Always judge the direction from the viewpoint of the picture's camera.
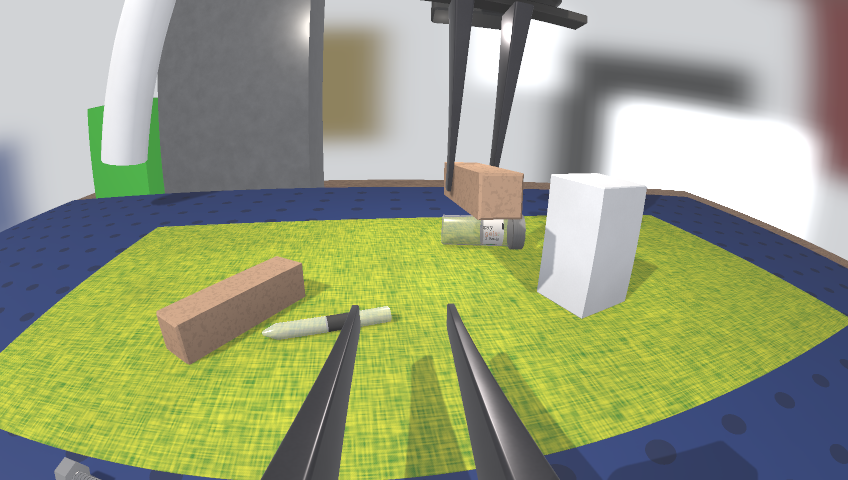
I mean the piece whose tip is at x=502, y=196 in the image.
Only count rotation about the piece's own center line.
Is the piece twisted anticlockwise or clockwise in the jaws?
Anticlockwise
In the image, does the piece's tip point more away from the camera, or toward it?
Toward
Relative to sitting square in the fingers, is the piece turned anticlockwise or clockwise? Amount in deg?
Anticlockwise, 6.0°
